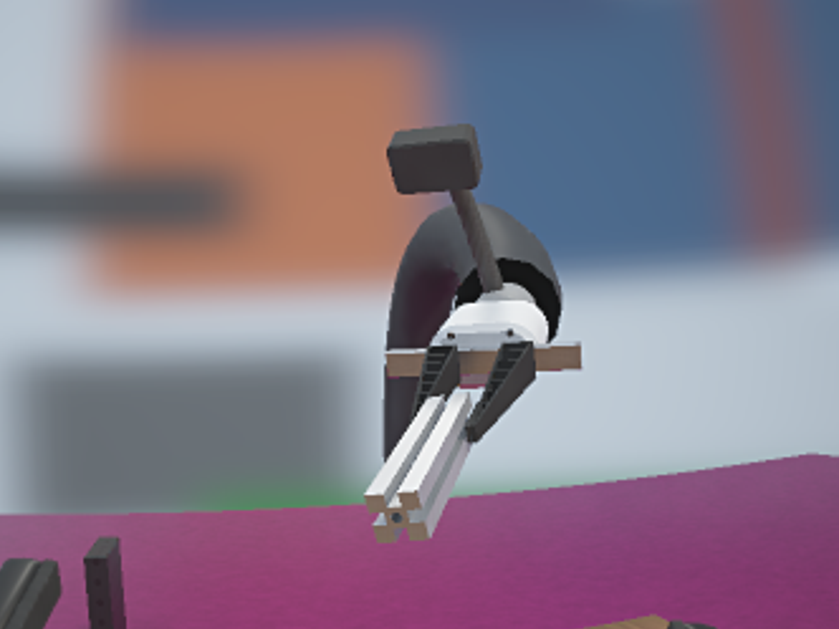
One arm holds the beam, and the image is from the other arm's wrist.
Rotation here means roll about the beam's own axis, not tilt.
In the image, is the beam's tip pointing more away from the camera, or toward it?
Toward
